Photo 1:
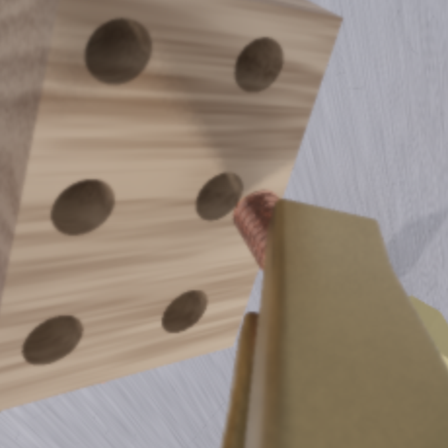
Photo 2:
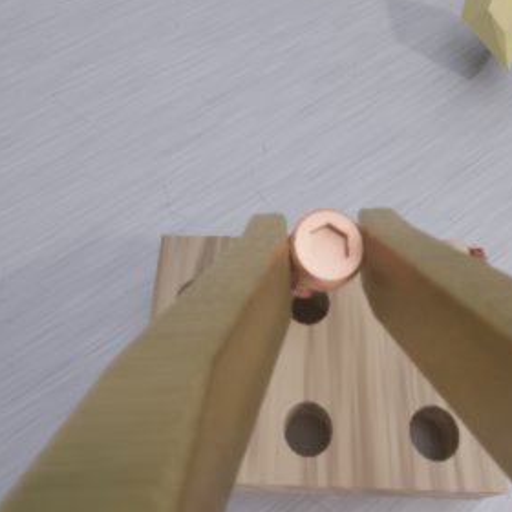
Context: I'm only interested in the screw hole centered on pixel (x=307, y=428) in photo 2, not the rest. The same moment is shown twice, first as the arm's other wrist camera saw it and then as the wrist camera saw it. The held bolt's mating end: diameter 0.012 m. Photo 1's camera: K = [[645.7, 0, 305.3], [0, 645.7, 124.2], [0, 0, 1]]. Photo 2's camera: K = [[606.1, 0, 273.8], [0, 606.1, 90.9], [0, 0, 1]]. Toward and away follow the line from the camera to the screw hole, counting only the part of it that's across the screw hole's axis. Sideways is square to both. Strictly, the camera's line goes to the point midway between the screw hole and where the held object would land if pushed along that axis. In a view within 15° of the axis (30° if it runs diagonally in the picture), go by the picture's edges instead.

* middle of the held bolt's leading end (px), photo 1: (255, 208)
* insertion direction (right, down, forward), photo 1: [-0.61, -0.43, 0.66]
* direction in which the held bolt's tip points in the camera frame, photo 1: [-0.46, -0.56, 0.68]
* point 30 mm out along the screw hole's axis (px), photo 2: (309, 408)
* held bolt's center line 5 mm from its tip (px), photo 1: (264, 223)

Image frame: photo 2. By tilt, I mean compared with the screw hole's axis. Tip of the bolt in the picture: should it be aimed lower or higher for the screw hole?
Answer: lower

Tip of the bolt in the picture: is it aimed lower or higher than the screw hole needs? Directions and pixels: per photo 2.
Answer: higher
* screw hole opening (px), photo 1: (83, 207)

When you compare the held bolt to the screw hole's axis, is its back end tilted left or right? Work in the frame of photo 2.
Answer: right

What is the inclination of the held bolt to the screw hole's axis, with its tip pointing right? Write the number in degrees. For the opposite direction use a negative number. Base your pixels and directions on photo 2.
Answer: -9
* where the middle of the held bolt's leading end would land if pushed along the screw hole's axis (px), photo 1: (237, 191)
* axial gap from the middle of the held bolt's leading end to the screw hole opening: 7.6 mm
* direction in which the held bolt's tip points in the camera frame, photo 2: [-0.12, 0.48, 0.87]
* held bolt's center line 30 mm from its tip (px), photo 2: (324, 250)
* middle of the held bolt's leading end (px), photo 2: (304, 277)
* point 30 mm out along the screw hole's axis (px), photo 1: (154, 300)
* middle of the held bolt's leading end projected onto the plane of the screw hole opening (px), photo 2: (304, 286)

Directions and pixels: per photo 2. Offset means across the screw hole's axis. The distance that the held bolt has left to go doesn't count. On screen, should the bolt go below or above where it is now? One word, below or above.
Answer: below

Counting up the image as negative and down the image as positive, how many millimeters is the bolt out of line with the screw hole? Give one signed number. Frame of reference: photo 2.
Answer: -37.3 mm

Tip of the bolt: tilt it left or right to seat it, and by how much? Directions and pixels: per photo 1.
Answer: Left by 12°

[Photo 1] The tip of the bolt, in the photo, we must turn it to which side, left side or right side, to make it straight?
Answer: left

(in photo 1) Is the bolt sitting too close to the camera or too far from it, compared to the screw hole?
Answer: Too far

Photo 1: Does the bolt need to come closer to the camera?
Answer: Yes.
